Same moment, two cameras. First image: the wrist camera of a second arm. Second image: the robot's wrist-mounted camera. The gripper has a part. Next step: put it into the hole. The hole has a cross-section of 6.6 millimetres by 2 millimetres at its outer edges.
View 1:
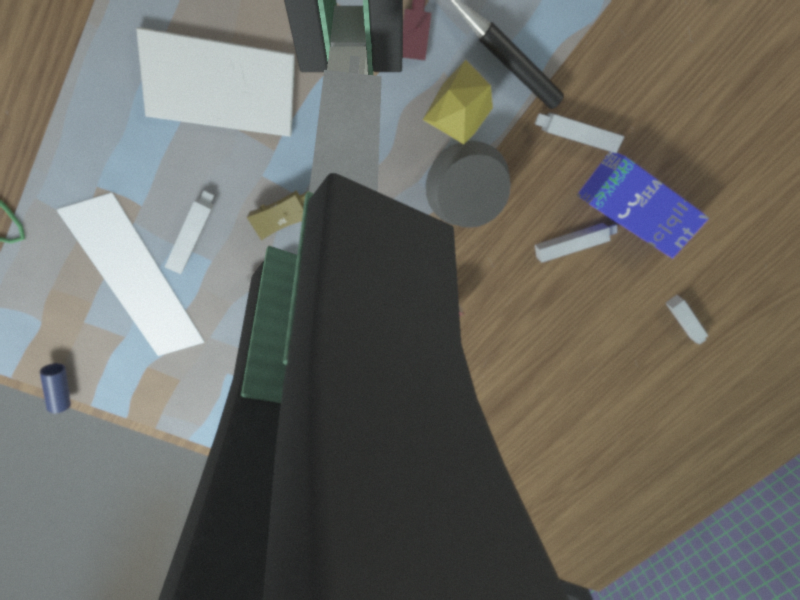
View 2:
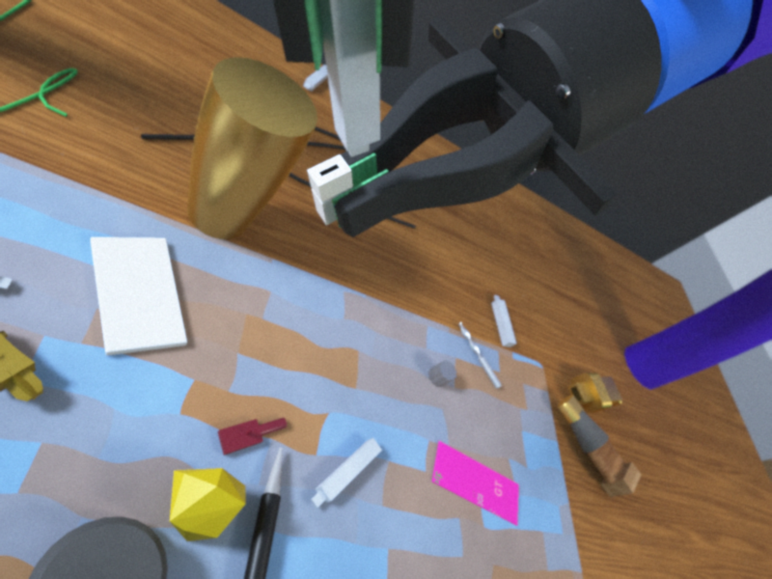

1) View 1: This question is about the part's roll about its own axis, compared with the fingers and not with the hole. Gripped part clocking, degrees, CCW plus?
+27°
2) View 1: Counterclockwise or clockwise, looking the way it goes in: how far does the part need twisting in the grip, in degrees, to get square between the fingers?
clockwise, 27 degrees
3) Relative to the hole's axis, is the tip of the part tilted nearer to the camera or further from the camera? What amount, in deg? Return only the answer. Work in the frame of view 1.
Nearer, 1°
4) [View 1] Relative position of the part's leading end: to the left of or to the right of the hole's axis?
Right
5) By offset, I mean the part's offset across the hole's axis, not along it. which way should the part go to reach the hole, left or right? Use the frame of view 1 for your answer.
left
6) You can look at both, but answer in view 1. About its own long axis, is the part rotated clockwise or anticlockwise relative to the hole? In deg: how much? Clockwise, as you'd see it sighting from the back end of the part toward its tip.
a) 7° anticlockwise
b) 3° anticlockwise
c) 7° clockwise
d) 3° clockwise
c
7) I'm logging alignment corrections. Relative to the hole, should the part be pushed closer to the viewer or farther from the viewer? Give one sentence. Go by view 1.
It should be pushed farther from the viewer.
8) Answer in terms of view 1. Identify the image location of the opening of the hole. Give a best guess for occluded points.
[348, 100]
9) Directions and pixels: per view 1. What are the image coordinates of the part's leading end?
[354, 71]
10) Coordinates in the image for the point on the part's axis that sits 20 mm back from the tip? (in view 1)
[348, 154]
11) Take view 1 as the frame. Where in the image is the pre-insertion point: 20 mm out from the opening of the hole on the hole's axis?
[342, 175]
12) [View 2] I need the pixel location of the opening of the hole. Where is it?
[329, 170]
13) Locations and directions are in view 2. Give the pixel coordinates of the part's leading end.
[359, 152]
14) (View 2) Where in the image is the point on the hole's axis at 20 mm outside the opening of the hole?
[321, 122]
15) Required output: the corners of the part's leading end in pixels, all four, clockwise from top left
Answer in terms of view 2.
[348, 153], [367, 146], [369, 150], [350, 157]
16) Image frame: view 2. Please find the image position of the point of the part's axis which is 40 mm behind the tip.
[349, 31]
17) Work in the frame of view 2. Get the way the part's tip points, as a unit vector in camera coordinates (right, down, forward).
[0.00, 0.40, 0.92]
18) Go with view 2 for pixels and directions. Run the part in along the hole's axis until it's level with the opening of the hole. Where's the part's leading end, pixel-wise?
[359, 162]
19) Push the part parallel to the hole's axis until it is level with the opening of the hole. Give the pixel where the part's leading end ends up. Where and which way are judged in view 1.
[355, 54]
